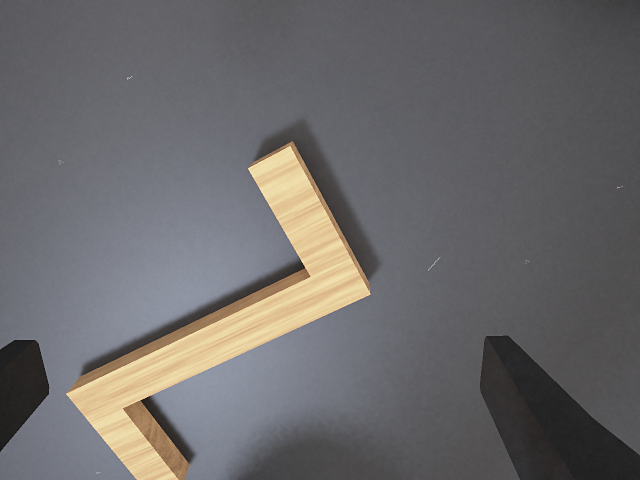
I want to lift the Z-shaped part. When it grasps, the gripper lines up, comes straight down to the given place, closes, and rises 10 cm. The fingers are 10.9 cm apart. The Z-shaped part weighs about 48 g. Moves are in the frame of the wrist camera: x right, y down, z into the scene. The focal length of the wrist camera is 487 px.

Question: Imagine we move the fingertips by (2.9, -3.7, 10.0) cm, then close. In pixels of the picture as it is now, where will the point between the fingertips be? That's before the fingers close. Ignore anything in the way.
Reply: (351, 226)

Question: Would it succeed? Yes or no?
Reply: Yes

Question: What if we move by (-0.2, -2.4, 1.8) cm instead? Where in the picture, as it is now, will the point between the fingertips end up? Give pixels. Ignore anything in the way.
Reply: (260, 264)
